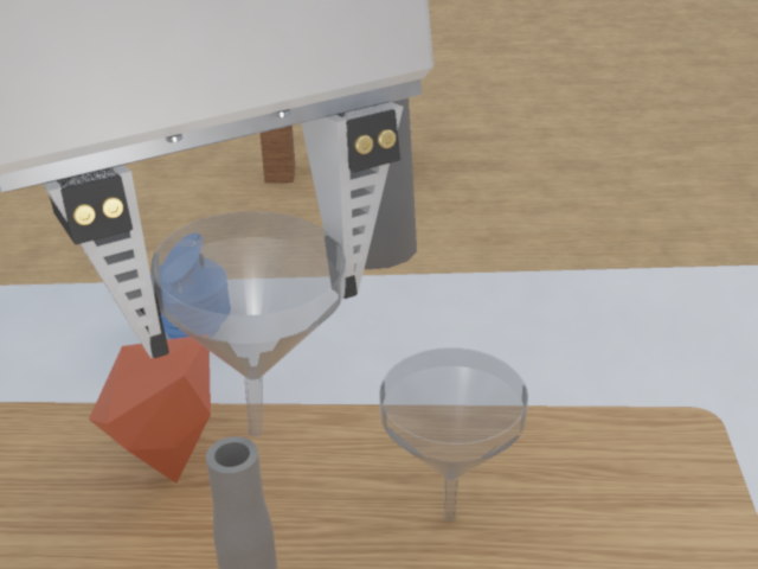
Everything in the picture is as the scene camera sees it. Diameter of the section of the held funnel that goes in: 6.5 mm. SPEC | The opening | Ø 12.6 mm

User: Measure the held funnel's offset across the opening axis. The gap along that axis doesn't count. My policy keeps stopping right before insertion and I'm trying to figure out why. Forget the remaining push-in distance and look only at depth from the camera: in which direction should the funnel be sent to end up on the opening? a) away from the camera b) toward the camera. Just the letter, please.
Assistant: b
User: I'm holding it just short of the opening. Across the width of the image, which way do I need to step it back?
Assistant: To the left.
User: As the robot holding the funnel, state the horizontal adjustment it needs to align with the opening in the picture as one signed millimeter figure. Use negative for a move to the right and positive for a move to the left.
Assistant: +9.3 mm
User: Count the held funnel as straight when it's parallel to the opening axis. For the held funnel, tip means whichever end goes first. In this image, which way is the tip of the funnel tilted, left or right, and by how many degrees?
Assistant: Left, 4 degrees
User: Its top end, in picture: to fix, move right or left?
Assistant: left
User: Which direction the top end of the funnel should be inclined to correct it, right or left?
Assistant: It should be inclined to the left.
